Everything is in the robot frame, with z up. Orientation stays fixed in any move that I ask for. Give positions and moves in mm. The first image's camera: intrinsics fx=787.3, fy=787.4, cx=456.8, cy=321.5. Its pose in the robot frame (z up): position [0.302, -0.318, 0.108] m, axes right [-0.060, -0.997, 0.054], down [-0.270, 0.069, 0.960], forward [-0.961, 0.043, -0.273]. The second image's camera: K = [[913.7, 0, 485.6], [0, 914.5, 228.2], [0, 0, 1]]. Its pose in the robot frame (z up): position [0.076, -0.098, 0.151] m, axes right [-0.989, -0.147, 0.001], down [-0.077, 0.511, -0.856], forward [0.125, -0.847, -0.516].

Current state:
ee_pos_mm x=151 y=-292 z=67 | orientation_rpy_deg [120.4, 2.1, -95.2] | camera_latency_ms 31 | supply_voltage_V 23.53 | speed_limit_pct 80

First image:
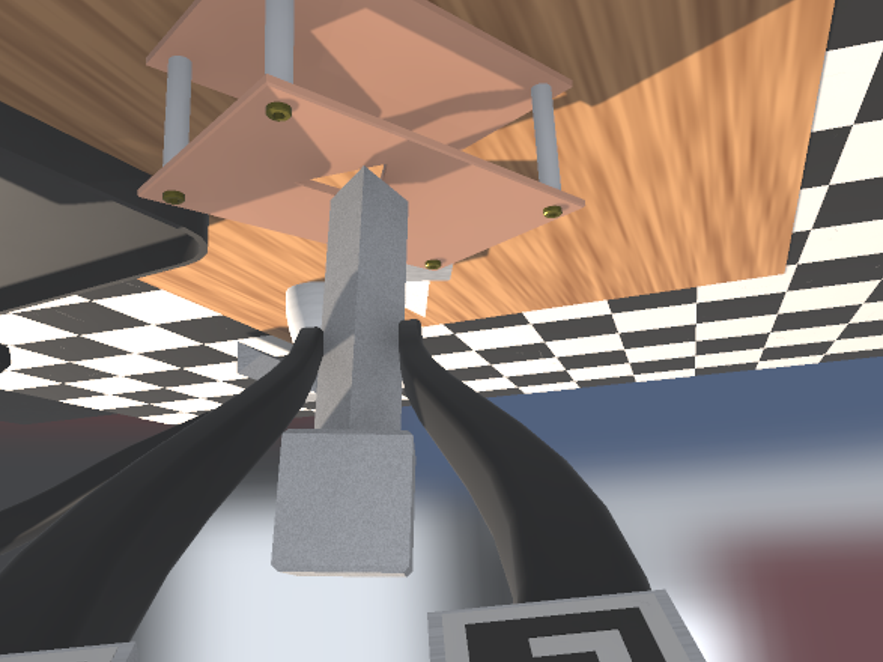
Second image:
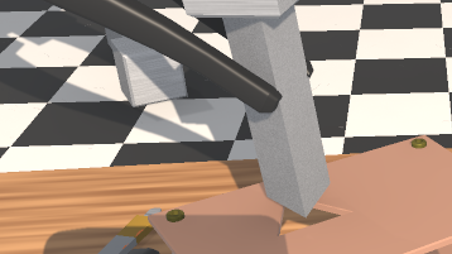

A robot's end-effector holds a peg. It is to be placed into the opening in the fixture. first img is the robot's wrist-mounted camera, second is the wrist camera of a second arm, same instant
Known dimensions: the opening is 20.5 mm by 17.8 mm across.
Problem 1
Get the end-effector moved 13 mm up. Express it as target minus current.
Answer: x=0 y=0 z=13
